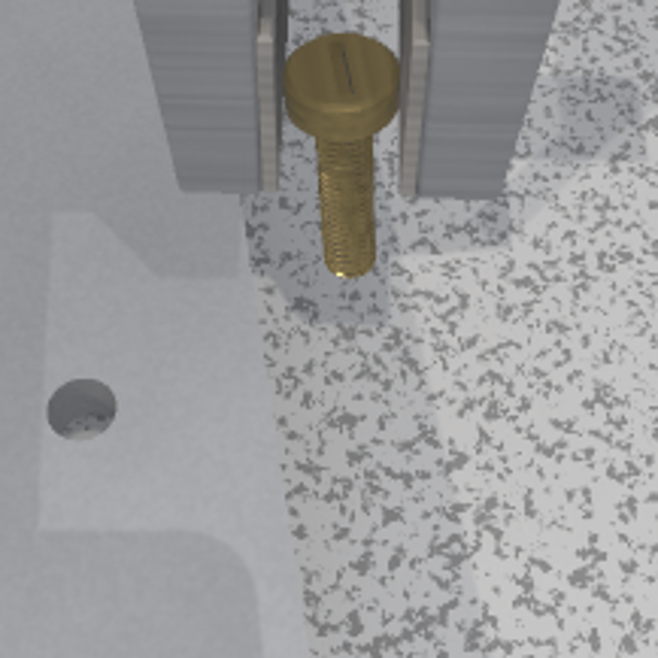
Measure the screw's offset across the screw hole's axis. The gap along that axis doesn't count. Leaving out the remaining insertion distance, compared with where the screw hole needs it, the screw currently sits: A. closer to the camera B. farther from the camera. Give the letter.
B
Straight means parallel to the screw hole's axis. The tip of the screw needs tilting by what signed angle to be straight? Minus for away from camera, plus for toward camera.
-6°
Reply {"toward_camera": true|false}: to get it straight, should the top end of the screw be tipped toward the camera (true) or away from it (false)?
{"toward_camera": true}
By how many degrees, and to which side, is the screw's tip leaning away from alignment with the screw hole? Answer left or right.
2 degrees, right
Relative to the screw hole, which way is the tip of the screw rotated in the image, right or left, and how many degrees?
Right, 2 degrees
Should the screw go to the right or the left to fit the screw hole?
It should go to the left.
